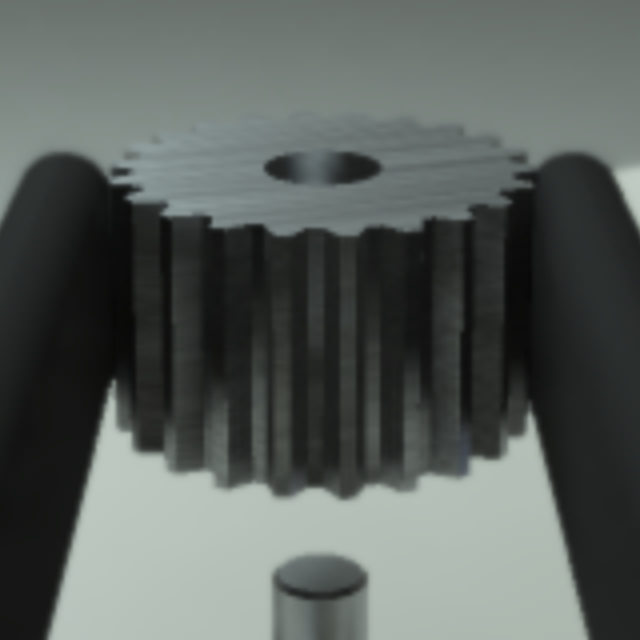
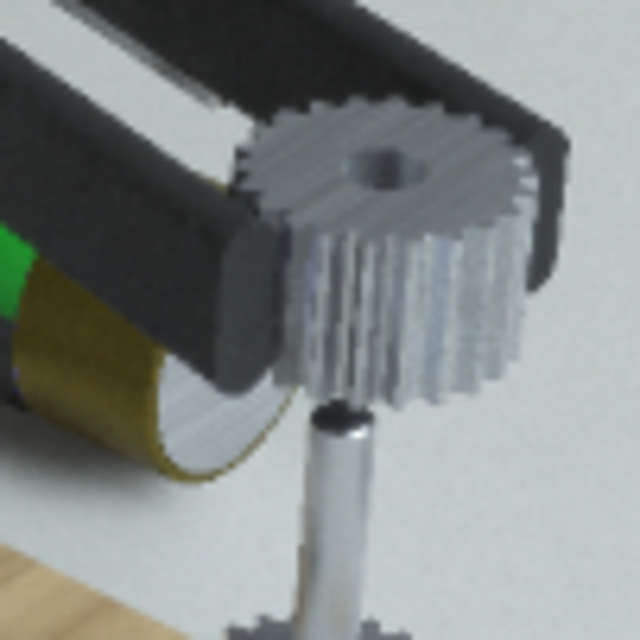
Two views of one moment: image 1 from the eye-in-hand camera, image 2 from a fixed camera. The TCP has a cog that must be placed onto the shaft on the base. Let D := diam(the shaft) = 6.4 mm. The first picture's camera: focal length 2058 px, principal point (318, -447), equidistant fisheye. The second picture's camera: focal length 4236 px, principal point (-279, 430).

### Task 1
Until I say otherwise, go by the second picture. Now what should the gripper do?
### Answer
Move the cog 1.9 mm left and 2.5 mm away from the camera. Then slide it straight on.
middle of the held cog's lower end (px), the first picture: (322, 409)
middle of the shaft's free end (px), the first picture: (320, 572)
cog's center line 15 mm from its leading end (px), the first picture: (323, 197)
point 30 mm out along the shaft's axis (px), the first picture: (320, 149)
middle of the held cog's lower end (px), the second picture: (370, 331)
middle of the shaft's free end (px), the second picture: (343, 415)
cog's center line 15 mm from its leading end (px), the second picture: (382, 188)
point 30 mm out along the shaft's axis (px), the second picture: (365, 133)
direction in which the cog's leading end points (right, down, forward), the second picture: [0.01, 0.84, 0.54]
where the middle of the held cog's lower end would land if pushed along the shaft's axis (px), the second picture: (362, 430)
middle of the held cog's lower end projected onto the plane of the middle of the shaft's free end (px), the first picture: (322, 551)
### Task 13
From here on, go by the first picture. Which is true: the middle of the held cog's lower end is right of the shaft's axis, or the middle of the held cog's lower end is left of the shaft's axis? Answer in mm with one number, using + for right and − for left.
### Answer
0.2
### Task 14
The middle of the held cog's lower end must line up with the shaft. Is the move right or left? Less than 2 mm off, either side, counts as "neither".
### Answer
neither
